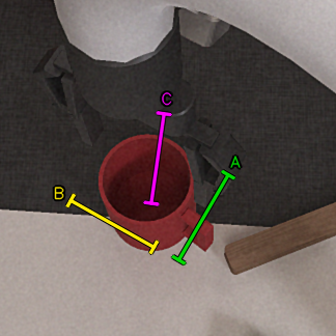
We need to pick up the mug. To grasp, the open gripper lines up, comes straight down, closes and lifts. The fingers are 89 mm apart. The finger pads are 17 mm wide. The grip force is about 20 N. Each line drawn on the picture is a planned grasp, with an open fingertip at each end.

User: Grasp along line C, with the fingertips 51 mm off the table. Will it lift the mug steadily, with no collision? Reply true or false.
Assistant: true
